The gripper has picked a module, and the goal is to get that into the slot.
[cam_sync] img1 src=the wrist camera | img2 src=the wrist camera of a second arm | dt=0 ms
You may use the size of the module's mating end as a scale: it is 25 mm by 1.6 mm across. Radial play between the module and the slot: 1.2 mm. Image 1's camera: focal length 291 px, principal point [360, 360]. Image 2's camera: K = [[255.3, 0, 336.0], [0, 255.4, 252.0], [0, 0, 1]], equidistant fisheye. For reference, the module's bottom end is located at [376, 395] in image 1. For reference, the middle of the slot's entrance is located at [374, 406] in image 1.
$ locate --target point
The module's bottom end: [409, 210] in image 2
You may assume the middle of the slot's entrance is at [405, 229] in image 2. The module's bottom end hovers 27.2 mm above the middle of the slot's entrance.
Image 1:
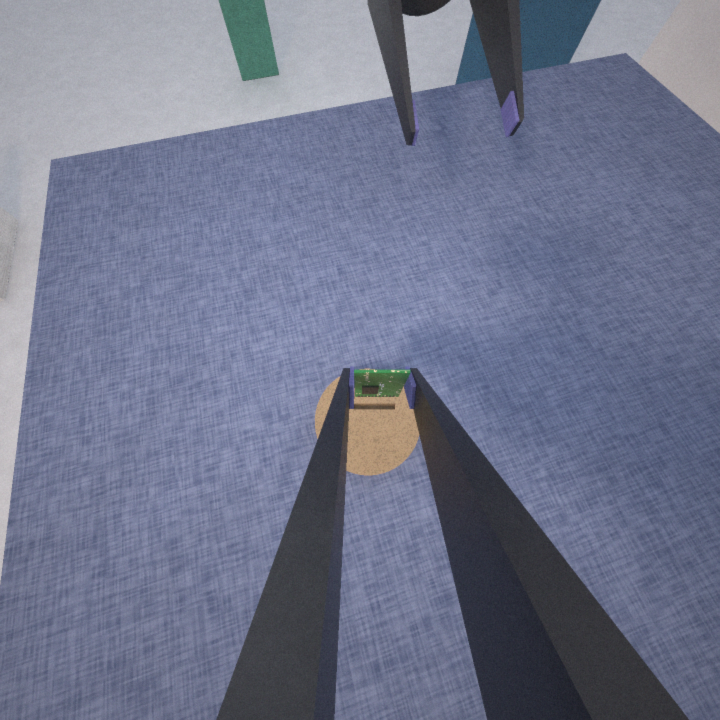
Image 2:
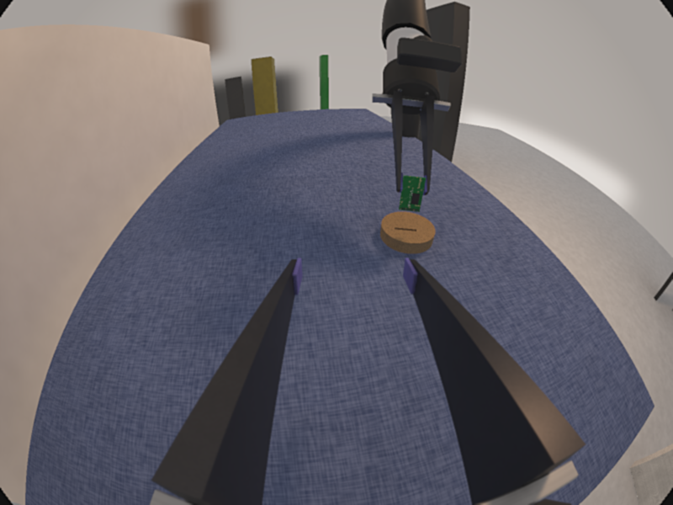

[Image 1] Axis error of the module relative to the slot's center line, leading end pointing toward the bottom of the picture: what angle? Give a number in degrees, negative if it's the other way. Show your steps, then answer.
Leading end at [376, 395]
30 mm back along its center line: [380, 380]
If it were straight, that would be at [380, 380]
The difference has a component of 0.0 px toward the bottom of the picture
At about 1.98 px/mm, that's 0.0 / 1.98 = 0.0 mm
Its upper end leans asin(0.0 / 30) = 0° that way
=> 0
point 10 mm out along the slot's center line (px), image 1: [375, 403]
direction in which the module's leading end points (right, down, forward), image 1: [0.00, 0.36, 0.93]
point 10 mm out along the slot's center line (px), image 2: [406, 222]
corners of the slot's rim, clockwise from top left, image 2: [394, 227], [416, 229], [416, 231], [394, 229]
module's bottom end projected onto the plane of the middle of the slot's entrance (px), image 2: [405, 229]
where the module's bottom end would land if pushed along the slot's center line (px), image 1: [374, 405]
